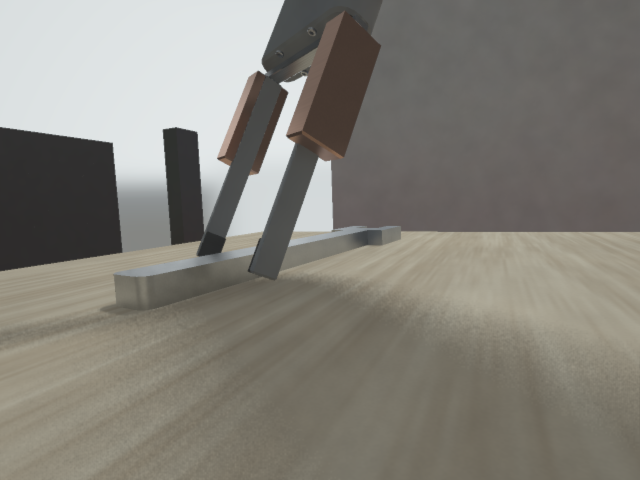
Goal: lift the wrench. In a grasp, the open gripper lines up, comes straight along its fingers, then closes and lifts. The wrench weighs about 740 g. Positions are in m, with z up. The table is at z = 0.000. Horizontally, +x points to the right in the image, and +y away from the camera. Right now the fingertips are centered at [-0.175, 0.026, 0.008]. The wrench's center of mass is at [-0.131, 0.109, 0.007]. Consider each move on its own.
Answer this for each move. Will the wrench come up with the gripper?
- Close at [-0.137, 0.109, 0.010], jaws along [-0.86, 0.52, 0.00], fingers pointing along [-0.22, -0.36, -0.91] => Yes.
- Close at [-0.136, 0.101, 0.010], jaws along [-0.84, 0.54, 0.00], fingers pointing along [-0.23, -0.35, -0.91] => Yes.
